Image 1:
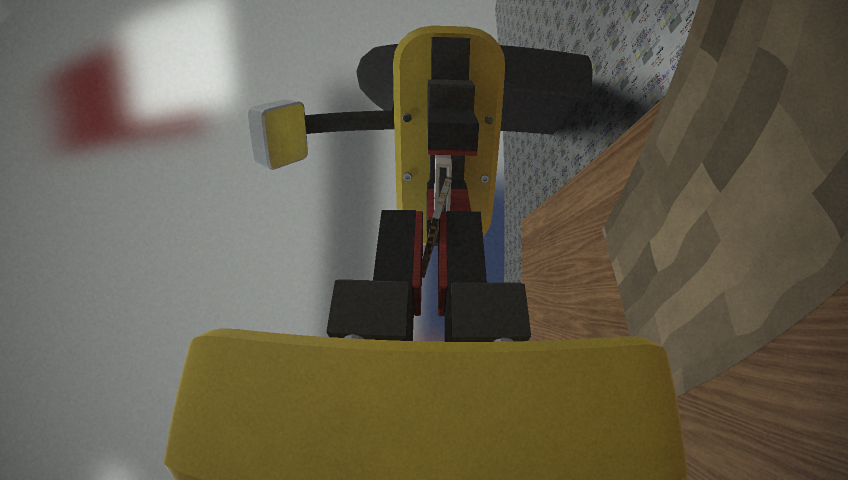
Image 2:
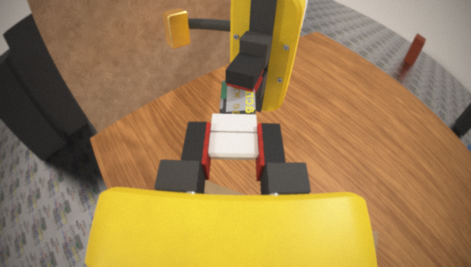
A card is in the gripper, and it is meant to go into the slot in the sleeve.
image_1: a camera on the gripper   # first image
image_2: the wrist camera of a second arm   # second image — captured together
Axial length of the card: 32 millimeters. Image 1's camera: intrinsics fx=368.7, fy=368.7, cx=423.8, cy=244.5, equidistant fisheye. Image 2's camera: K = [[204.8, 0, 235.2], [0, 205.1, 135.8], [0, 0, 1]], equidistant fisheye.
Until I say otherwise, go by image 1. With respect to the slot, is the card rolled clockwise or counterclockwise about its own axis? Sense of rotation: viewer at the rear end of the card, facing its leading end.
Clockwise
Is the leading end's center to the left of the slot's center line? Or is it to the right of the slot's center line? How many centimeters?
0.03 cm left
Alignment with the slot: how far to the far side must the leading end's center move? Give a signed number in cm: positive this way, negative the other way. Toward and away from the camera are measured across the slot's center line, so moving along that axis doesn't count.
-0.20
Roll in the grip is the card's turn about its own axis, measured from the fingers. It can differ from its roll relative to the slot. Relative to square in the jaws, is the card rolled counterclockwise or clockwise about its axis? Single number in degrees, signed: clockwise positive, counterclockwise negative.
10.5
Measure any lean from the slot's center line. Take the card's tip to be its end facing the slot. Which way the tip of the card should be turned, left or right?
It should be turned to the left.
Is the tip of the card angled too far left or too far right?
Too far right
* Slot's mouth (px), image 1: [442, 197]
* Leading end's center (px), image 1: [442, 204]
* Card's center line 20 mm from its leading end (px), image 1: [434, 230]
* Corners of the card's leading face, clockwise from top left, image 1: [446, 176], [451, 177], [438, 229], [433, 228]
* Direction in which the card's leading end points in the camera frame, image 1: [0.18, -0.55, 0.82]
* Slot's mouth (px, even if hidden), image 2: [234, 117]
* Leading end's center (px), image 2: [237, 115]
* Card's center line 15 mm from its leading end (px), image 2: [237, 97]
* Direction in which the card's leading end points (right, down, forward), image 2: [-0.02, 0.88, -0.48]
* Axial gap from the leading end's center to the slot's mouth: 0.21 cm
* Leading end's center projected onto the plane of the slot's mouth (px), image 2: [237, 117]
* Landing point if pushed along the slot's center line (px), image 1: [442, 201]
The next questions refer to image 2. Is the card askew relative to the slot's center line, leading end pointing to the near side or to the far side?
Far side
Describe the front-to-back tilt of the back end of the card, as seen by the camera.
Leaning toward the camera
